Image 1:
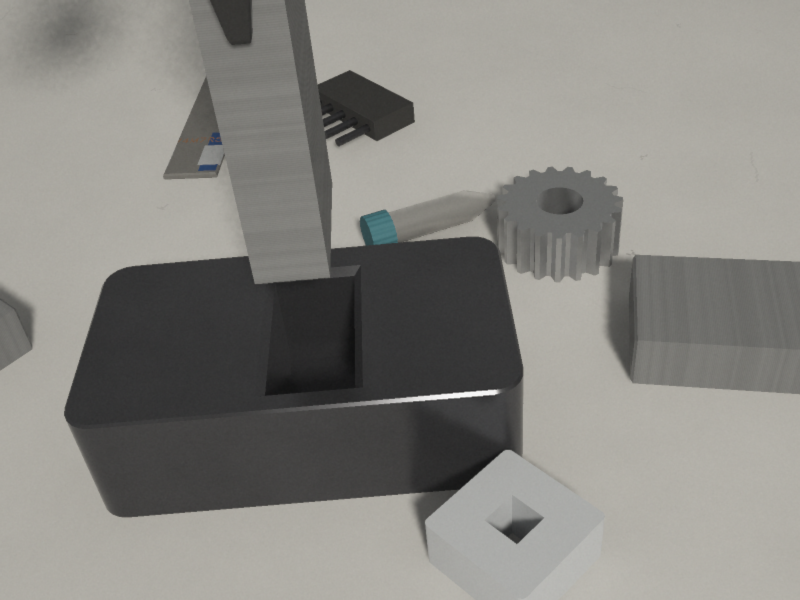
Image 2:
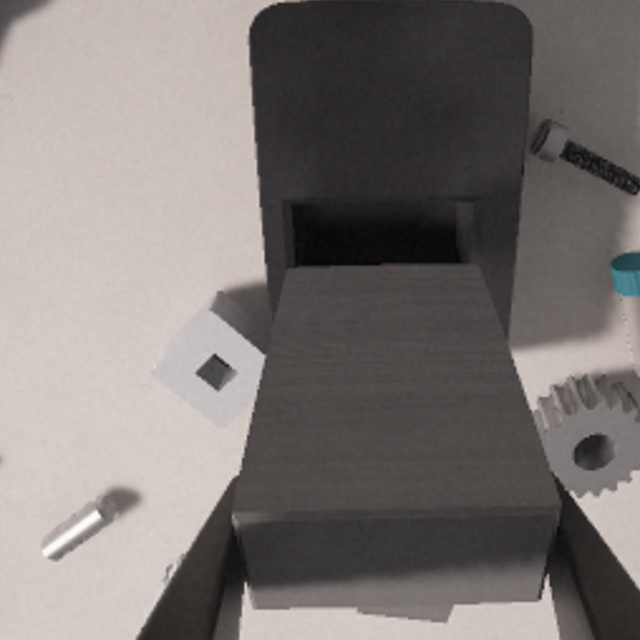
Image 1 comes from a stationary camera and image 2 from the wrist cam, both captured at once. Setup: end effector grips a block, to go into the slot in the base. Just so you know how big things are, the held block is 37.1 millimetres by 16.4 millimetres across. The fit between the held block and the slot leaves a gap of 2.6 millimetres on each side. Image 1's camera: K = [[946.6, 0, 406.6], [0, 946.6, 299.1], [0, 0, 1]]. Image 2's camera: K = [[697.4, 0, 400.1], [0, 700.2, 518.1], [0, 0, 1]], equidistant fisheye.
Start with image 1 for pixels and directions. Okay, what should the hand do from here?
It's lined up and straight, so push it straight in.
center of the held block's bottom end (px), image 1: (296, 232)
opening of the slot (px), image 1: (311, 326)
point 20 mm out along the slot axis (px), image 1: (299, 264)
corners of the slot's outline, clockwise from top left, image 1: (273, 277), (353, 270), (354, 382), (263, 389)
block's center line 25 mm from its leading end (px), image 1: (279, 139)
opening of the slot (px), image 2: (382, 246)
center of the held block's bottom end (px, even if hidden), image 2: (383, 301)
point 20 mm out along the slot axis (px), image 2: (384, 279)
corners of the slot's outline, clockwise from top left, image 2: (290, 206), (474, 204), (469, 287), (296, 290)
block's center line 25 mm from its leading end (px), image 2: (386, 363)
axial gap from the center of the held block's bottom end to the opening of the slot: 29.6 mm
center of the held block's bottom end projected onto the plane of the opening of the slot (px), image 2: (381, 249)
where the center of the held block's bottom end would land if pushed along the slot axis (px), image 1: (314, 326)
